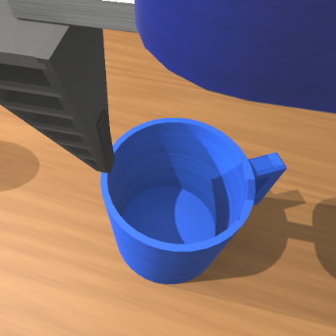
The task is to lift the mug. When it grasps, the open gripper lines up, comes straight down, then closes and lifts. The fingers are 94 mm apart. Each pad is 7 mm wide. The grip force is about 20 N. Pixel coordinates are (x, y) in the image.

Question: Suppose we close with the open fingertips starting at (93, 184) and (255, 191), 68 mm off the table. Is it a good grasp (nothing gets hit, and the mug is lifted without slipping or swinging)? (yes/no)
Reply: yes
